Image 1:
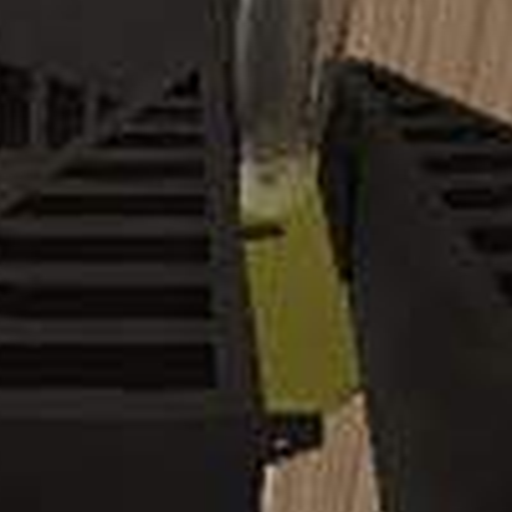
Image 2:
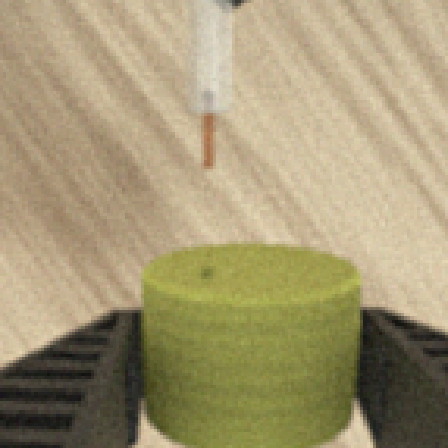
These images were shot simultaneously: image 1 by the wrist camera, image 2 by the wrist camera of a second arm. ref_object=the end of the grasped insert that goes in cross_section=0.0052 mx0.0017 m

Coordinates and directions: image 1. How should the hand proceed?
It's lined up and straight, so push it straight in.
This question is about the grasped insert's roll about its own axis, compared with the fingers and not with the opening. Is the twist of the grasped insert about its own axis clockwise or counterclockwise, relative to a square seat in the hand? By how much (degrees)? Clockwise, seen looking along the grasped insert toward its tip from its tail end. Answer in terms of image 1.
Unclear from this view: probably between 22° clockwise and 9° counterclockwise. A closer look or another angle would help.
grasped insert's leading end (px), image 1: (266, 203)
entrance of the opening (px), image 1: (263, 231)
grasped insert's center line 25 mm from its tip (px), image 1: (276, 144)
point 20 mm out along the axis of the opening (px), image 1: (267, 194)
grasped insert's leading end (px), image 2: (208, 167)
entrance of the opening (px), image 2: (207, 273)
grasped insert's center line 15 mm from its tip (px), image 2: (208, 61)
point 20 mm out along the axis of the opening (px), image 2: (208, 135)
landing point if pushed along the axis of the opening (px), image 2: (207, 273)
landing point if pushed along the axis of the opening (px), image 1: (263, 231)
